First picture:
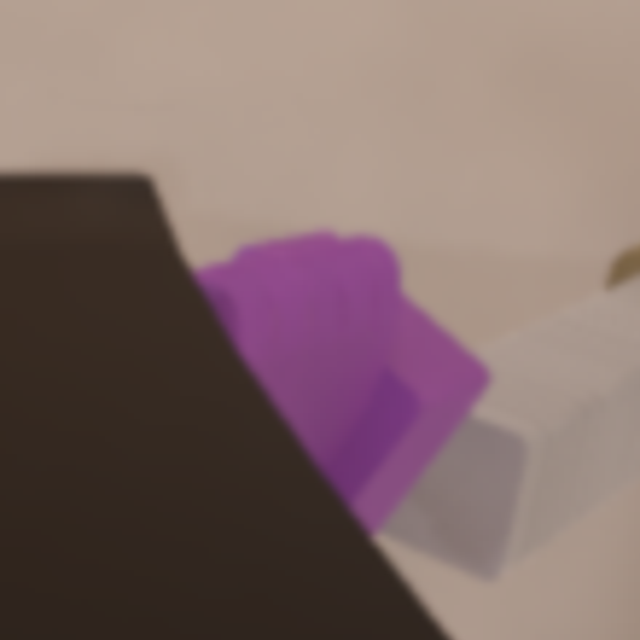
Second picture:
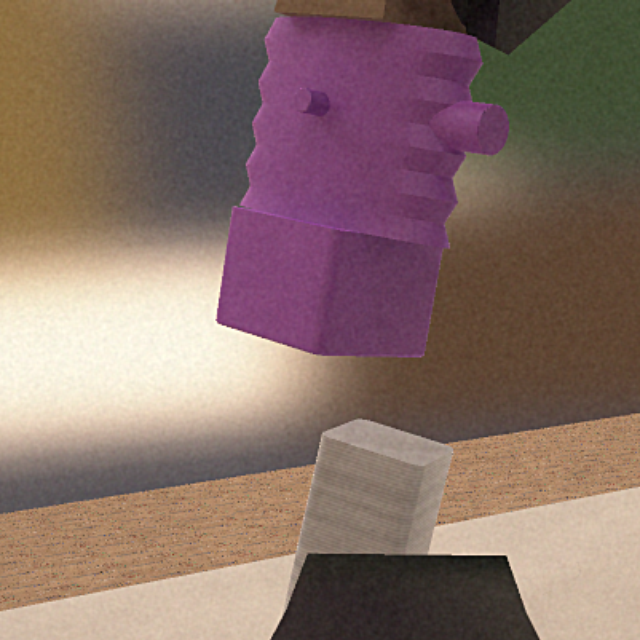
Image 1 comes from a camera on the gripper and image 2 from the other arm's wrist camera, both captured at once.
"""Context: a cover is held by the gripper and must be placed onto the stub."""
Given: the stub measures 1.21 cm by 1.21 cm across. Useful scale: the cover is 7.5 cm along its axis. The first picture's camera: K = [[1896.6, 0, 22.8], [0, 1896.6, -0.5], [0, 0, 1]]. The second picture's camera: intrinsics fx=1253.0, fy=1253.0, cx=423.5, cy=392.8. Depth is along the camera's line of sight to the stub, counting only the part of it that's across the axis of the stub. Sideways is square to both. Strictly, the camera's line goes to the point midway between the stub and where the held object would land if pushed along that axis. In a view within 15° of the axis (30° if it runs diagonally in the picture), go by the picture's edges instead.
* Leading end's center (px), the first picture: (347, 382)
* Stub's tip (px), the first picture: (442, 483)
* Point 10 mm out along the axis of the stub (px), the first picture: (381, 517)
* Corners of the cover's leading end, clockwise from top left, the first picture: (325, 221), (499, 374), (369, 544), (209, 388)
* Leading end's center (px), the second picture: (320, 340)
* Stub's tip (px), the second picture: (389, 441)
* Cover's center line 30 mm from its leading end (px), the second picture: (366, 55)
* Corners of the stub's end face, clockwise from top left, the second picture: (318, 434), (360, 417), (456, 448), (421, 467)
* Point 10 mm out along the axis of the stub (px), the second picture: (409, 354)
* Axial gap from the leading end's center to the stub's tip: 9.6 mm
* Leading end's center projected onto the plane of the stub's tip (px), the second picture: (301, 425)
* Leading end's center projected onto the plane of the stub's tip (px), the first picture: (406, 356)
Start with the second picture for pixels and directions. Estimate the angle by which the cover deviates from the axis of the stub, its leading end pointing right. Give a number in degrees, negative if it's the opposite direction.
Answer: 3
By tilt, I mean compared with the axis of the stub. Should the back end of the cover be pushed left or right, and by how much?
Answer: Right, 3°
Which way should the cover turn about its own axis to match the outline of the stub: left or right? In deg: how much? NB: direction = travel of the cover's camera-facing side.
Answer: Right, 23°
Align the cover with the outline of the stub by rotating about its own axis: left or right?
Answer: Right
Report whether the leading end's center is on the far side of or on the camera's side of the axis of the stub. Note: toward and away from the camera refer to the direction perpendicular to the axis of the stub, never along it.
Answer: Camera's side
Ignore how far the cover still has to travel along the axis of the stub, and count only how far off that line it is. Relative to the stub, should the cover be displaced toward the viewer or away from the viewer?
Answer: Away from the viewer
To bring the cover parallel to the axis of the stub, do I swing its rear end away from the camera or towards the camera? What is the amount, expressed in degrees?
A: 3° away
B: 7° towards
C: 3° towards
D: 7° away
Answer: C
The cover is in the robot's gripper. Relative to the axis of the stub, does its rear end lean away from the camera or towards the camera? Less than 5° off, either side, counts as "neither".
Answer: neither
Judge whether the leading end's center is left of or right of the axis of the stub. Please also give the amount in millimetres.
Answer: Left, 9.7 mm
